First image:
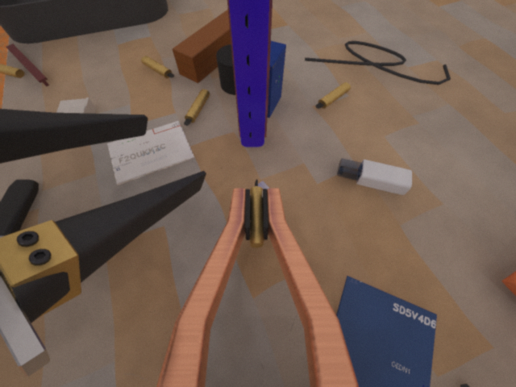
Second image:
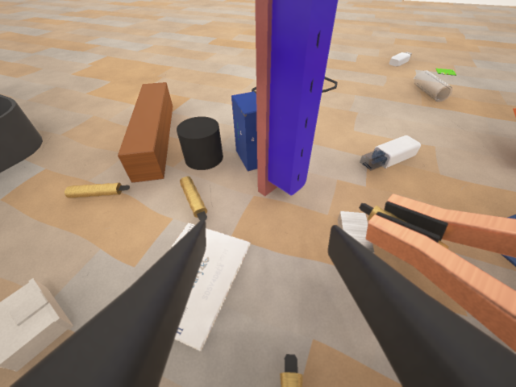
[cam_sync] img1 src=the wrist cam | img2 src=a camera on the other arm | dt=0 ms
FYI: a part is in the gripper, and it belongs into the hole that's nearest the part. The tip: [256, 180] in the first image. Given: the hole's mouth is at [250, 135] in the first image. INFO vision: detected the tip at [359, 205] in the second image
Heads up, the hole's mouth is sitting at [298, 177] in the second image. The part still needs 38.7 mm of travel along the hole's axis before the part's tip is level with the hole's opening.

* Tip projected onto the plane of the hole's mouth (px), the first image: [255, 133]
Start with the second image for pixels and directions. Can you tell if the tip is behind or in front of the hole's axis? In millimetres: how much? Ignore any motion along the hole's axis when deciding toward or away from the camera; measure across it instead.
1.1 mm behind
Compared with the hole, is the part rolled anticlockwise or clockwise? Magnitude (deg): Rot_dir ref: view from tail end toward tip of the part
Can't tell exactly from this view: probably between 21° clockwise and 15° anticlockwise. I'd look again from closer, or from another side.
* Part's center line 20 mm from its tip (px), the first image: [256, 209]
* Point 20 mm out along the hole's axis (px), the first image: [250, 158]
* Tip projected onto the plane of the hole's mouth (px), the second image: [302, 172]
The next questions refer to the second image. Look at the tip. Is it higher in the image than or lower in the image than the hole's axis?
Higher
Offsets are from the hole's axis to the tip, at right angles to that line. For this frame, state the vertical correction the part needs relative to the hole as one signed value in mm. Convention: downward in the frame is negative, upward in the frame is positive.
-4.0 mm
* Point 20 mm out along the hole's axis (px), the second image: [325, 194]
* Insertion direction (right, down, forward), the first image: [-0.01, -0.87, 0.49]
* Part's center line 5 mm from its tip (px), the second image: [368, 210]
